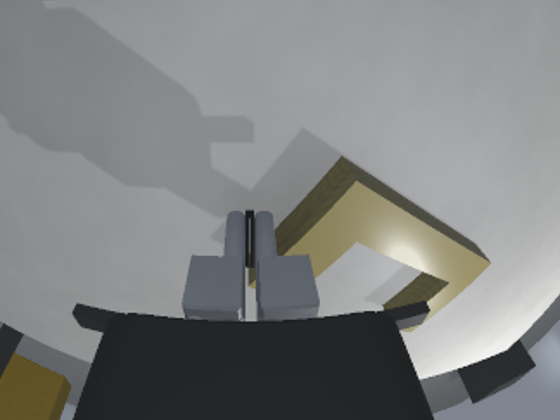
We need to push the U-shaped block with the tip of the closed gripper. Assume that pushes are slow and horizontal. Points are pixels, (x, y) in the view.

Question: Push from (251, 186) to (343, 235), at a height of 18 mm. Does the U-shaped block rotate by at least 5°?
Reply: No
